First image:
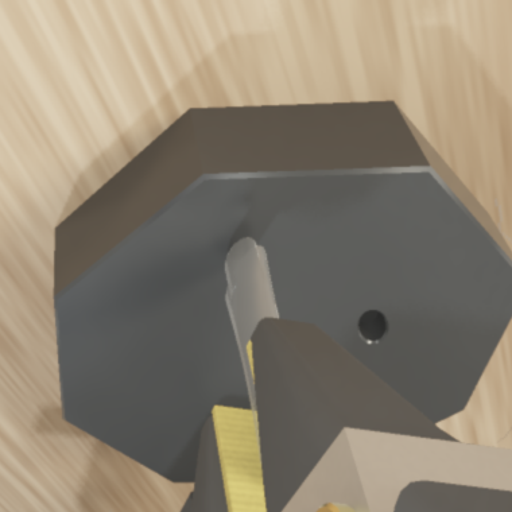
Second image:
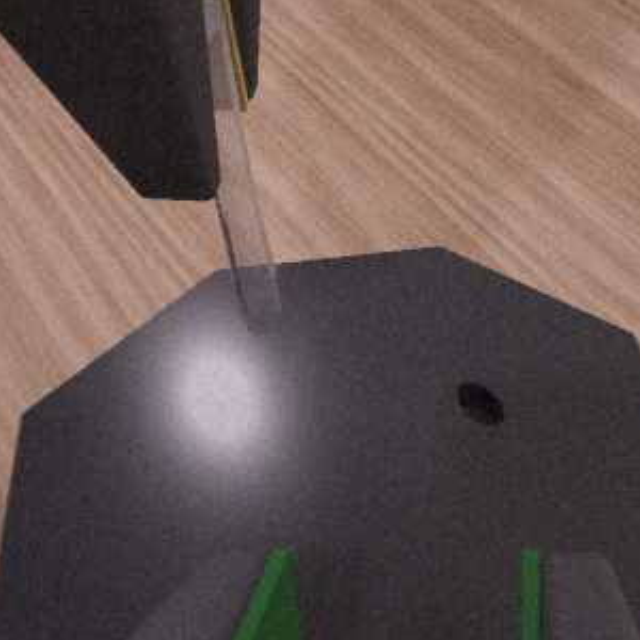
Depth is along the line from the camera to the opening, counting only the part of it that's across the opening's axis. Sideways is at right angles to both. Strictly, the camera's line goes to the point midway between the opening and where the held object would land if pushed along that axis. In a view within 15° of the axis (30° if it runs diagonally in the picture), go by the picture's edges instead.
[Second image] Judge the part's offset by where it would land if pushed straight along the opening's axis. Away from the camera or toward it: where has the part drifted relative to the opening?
Away from it
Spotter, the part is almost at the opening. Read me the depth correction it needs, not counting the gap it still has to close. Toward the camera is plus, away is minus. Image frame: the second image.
+19 mm
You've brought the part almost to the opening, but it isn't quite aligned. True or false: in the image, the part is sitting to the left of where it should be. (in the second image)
True
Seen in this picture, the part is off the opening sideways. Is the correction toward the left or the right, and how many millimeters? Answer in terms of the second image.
Toward the right, 29 mm
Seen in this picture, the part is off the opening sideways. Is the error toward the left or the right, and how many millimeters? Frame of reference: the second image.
Toward the left, 29 mm
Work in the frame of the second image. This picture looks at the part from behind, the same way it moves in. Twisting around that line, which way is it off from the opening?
Clockwise.
